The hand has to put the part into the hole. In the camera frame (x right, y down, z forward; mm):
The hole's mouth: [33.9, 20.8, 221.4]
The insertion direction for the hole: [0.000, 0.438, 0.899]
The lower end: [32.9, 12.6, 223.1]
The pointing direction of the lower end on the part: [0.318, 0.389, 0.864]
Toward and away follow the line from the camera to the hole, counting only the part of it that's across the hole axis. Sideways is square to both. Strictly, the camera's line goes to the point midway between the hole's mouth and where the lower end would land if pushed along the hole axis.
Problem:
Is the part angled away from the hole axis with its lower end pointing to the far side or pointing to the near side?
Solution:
far side
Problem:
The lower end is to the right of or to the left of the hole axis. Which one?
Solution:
left
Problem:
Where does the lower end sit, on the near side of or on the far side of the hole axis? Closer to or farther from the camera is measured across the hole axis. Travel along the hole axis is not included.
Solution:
far side
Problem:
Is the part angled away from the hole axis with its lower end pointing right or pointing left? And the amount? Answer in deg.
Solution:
17° right
